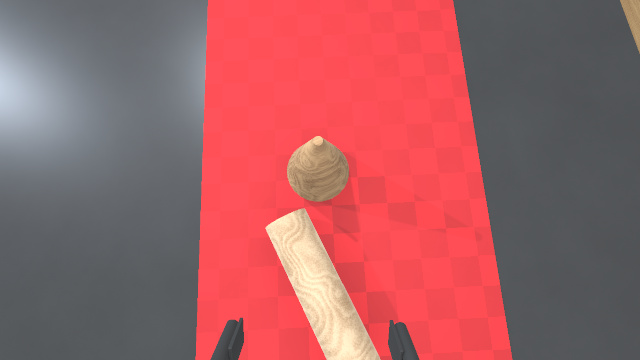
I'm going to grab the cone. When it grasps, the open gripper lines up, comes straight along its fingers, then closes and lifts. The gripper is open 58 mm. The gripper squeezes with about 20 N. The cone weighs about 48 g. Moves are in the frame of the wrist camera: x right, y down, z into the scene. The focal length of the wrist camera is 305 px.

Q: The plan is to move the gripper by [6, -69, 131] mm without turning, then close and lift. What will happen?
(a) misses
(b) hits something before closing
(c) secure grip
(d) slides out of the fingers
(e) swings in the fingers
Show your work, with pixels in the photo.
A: Open fingertips: [290, 169] and [360, 170]
Their height above the table: 29 mm
Way in: clear.
The fingers overlap it by 25 mm from their tips.
Width at the pads: 37 mm
Once gripped, the pads press on it about 20° from head-on.
Weight: about 48 g
Center of mass: [318, 164]
The pads can hold that.
Answer: c

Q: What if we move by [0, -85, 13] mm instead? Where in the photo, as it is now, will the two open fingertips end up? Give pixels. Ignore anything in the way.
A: [251, 123] and [382, 126]

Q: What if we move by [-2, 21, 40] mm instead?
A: [258, 332] and [367, 334]
